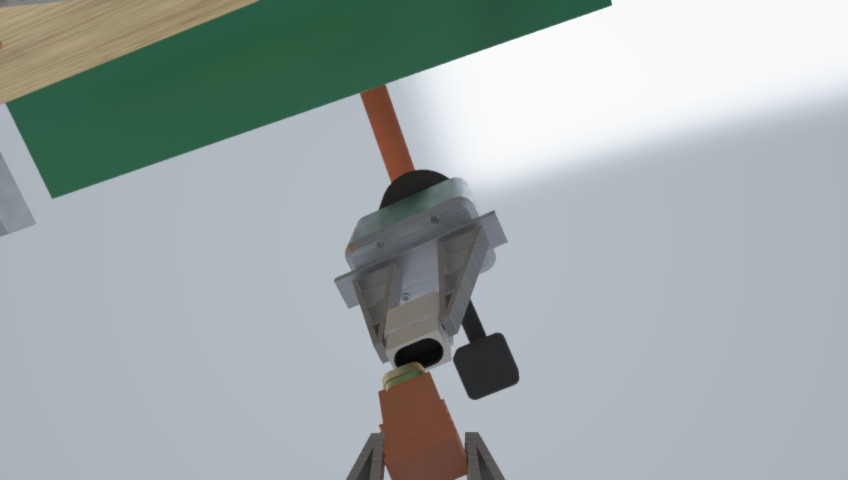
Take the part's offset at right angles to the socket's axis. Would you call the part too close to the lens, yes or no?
No
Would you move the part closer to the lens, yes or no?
Yes
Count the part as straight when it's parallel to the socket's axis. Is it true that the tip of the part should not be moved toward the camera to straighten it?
No
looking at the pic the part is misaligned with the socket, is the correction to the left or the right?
to the right
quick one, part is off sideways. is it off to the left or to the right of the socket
to the left
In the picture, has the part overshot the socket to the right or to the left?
It has overshot to the left.
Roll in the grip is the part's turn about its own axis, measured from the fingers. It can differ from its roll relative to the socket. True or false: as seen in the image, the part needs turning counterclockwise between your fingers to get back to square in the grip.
False
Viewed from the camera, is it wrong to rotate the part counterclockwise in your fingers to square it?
Yes
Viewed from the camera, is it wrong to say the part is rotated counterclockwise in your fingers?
No
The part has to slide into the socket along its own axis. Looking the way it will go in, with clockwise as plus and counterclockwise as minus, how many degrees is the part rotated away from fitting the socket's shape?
+5°
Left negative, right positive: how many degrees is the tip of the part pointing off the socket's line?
-7°
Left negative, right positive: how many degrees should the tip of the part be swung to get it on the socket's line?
7°
